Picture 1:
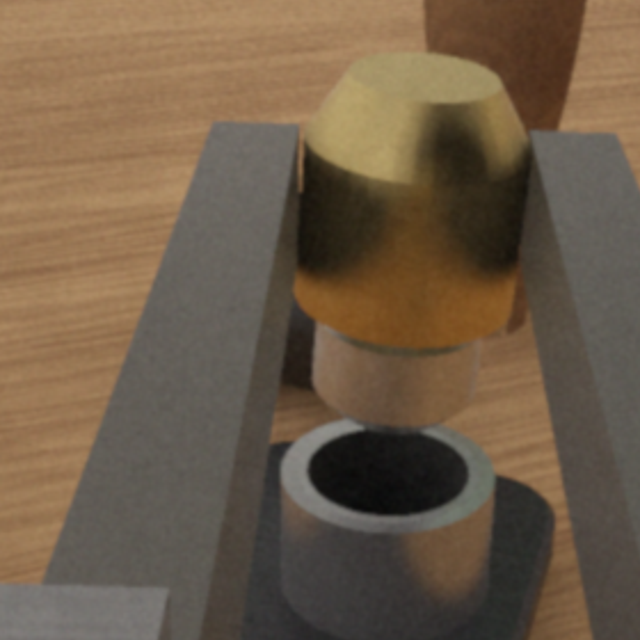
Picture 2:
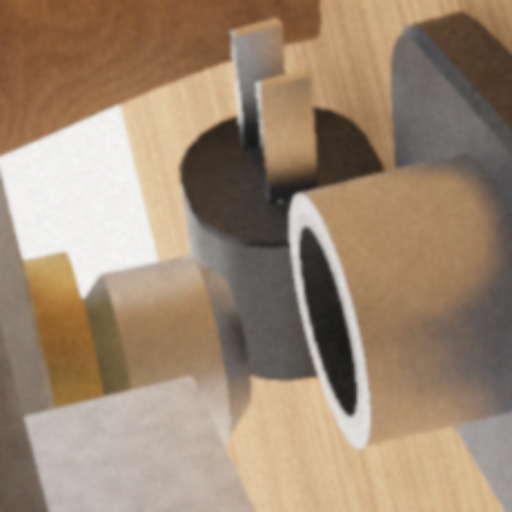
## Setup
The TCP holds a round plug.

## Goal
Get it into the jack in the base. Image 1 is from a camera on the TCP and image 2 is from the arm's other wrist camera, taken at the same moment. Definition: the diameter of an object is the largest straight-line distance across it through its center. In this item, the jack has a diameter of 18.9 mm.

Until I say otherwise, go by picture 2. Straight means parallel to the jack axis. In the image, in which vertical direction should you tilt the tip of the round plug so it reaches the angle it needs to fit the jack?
Up

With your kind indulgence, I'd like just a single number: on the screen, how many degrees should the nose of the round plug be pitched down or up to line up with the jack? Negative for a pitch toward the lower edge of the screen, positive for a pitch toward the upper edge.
+2°

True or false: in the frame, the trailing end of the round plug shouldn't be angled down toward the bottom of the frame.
False

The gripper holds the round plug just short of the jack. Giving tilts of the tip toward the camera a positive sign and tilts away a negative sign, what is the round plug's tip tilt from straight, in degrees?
-3°

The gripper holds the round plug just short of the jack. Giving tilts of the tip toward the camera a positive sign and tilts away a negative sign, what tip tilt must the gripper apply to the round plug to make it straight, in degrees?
+3°

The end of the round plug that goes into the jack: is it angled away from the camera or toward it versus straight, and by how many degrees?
Away from the camera, 3°
